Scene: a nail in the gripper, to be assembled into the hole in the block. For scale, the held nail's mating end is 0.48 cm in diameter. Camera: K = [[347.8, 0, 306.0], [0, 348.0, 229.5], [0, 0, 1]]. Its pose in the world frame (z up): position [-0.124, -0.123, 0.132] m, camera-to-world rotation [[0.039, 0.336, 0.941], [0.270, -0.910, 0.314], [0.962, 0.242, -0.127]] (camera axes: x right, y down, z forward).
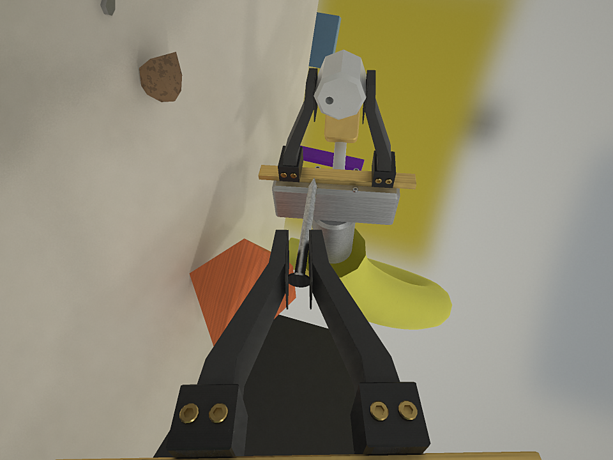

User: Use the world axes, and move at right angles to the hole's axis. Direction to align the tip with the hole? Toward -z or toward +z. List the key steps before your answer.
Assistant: Move to the right ≈ 2.2 mm, along [0.08, 0.13, 0.99]
Move away from the viewer ≈ -5.8 mm, along [0.94, -0.34, -0.03]
z: 2.2 × 0.99 + -5.8 × -0.03 = 2.4 mm
=> +z
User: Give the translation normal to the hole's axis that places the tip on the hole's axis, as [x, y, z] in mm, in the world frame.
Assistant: [-5.3, 2.3, 2.4]
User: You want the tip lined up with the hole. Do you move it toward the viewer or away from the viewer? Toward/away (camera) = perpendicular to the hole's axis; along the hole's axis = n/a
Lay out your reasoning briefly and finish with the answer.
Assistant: Tip at [314, 178], hole at [329, 100]
Gap along the axis ≈ 68.7 mm
Pushed straight in, it lands at [324, 108]
Its miss has a component of 8.0 px away from the viewer
Scale that way ≈ 1.38 px/mm
Offset = 8.0 / 1.38 = 5.8 mm
=> Toward
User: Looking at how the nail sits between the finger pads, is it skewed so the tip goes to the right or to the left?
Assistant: Right
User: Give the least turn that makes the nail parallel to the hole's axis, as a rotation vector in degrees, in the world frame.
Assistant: [0, 0, 0]
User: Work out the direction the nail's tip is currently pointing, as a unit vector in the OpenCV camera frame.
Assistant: [0.12, -0.78, 0.62]
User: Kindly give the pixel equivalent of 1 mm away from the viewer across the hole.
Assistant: 1.4
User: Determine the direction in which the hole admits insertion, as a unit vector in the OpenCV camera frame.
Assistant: [0.12, -0.78, 0.62]
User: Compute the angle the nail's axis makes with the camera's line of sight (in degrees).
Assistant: 43
